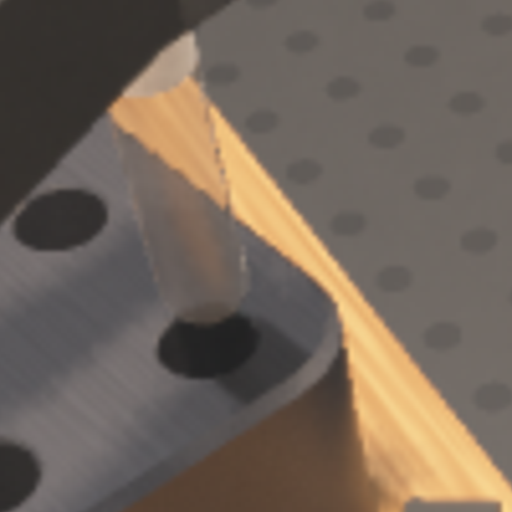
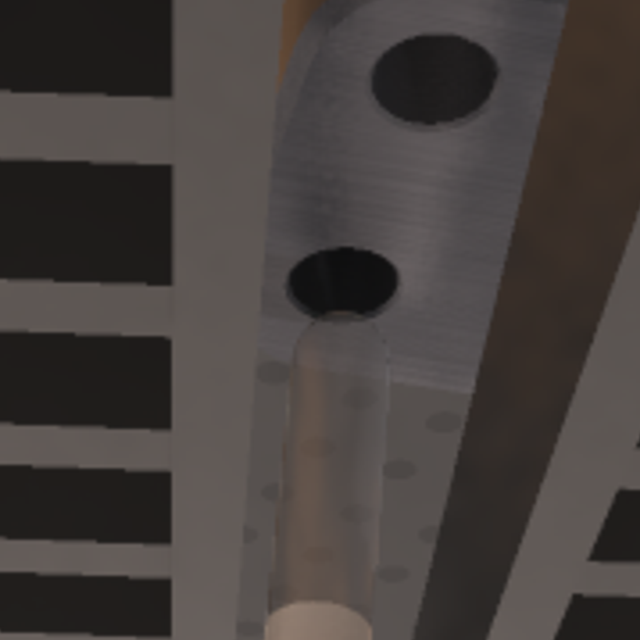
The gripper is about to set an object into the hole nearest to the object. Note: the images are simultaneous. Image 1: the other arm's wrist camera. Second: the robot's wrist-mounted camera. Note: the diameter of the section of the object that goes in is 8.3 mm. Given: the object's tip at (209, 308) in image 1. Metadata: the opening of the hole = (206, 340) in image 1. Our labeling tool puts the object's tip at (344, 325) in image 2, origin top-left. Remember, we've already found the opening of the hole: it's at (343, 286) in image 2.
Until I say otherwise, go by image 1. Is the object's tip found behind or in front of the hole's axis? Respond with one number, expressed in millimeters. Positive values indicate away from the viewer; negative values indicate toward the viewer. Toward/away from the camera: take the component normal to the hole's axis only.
1.0

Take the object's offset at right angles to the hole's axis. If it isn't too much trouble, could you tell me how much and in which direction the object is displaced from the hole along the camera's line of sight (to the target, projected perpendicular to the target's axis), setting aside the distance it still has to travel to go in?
1.0 mm away from the camera

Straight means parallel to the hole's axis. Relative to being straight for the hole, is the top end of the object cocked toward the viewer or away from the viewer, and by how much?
Toward the viewer, 6°

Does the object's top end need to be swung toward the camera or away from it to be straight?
The top end needs to be swung away from the camera.

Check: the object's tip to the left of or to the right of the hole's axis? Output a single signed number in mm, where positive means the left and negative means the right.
-1.0

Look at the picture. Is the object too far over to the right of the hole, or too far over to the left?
right
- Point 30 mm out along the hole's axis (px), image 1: (147, 85)
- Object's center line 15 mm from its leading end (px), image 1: (180, 196)
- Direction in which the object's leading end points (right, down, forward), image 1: [0.03, 0.59, 0.81]
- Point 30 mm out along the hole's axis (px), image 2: (339, 595)
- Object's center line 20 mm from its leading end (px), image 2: (328, 516)
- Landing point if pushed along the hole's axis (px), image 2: (344, 296)
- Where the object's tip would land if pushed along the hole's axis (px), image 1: (215, 330)

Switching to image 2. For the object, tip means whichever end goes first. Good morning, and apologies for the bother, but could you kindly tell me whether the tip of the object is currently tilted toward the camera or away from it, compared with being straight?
Away

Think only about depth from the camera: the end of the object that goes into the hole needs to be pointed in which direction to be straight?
Toward the camera
